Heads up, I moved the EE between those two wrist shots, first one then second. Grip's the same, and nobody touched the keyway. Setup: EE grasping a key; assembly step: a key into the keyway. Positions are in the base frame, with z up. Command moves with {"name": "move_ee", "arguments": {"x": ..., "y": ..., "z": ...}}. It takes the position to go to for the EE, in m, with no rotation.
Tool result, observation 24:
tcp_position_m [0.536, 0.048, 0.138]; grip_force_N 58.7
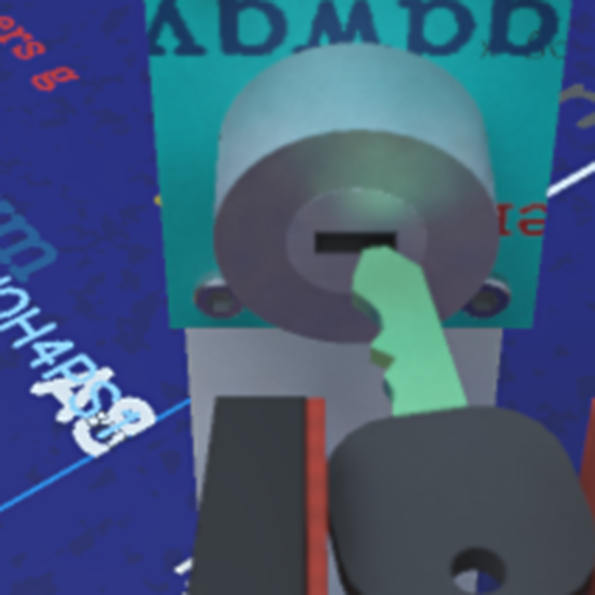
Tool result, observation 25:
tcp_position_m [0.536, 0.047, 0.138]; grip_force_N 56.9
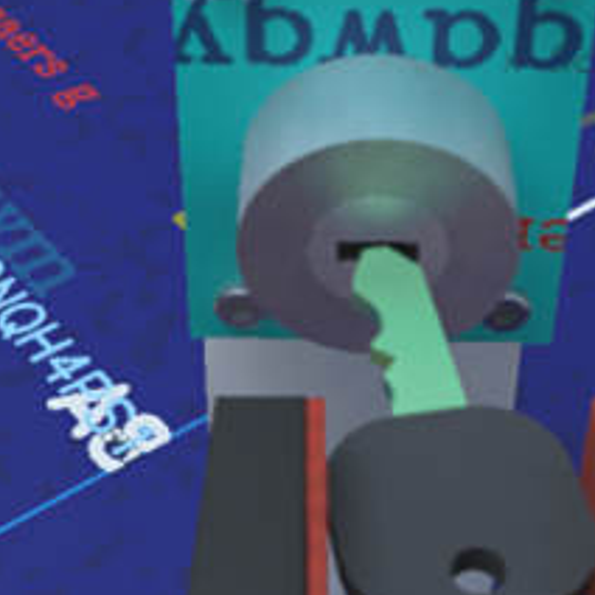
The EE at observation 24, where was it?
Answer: [0.536, 0.048, 0.138]

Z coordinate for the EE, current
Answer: 0.138
